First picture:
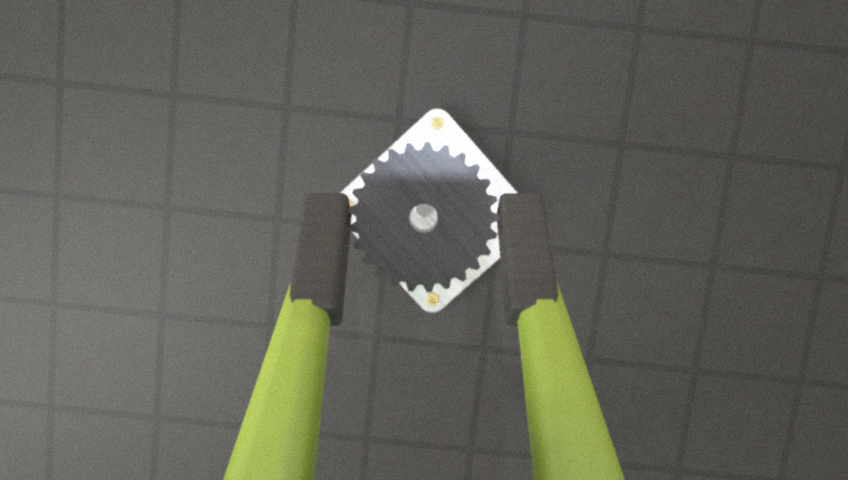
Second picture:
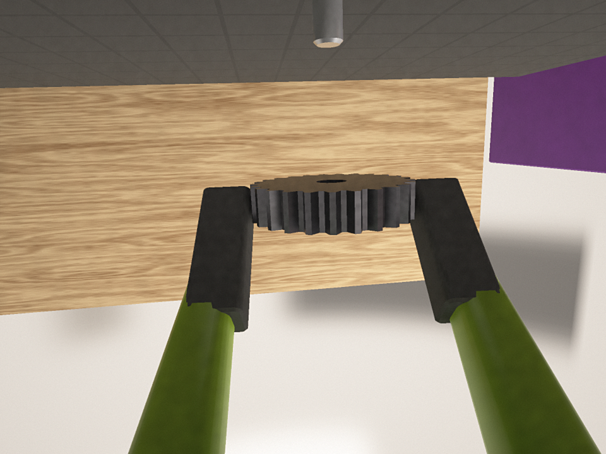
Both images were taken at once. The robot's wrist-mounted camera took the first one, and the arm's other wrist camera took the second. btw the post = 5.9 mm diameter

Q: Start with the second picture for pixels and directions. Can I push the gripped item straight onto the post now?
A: Yes. It's lined up and straight, so guide it straight on.
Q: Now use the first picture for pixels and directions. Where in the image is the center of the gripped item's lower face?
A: (423, 215)
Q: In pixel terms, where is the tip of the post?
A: (423, 209)
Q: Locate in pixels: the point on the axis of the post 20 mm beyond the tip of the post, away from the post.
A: (423, 213)
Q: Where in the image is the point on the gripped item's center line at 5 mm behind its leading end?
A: (423, 217)
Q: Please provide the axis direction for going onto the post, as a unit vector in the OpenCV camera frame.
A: [0.00, -0.12, 0.99]
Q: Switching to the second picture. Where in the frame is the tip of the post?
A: (328, 45)
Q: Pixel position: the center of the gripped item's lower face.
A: (331, 181)
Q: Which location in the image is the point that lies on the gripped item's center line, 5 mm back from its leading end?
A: (331, 204)
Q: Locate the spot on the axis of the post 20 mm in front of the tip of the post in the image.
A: (330, 147)
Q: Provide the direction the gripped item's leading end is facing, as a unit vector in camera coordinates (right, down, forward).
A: [-0.04, -0.98, -0.21]
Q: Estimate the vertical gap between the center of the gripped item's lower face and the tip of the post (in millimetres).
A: 27.0 mm
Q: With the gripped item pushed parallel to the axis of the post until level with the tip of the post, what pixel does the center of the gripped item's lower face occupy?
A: (328, 45)
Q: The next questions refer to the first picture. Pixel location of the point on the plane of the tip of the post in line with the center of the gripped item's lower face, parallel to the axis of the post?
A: (423, 209)
